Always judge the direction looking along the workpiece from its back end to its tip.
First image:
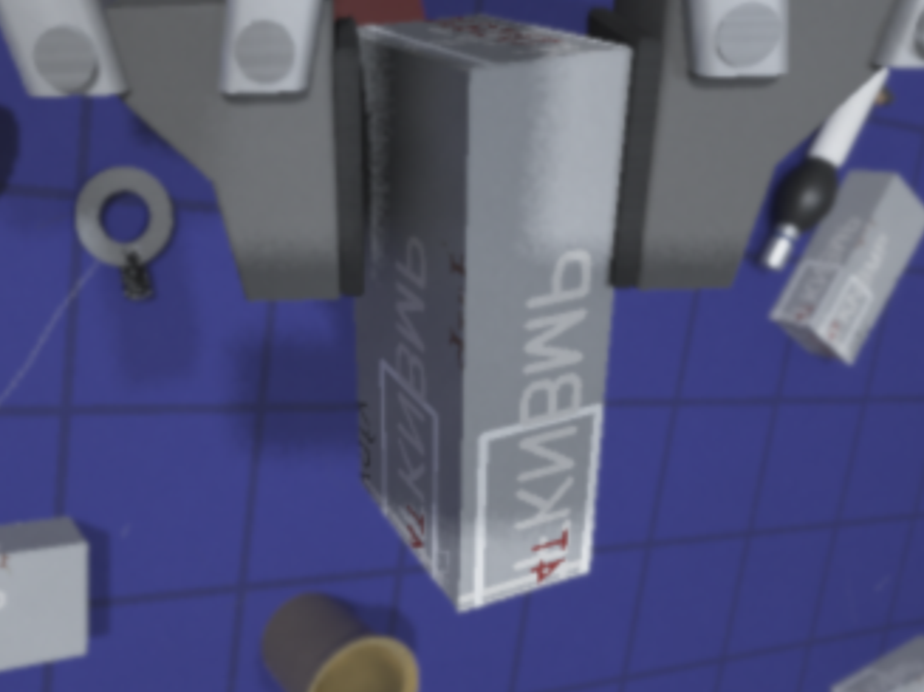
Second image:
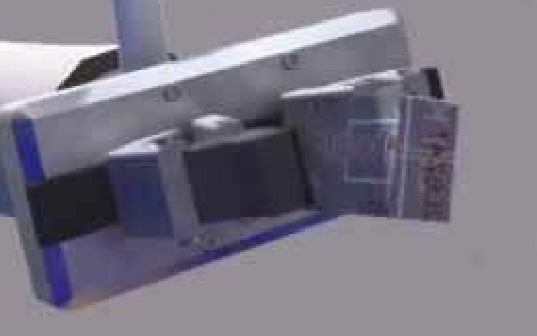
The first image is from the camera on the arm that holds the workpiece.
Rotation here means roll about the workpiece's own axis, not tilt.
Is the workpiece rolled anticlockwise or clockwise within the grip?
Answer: Anticlockwise
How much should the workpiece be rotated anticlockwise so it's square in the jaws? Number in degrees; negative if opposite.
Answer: -22
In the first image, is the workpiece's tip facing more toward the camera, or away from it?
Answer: Away
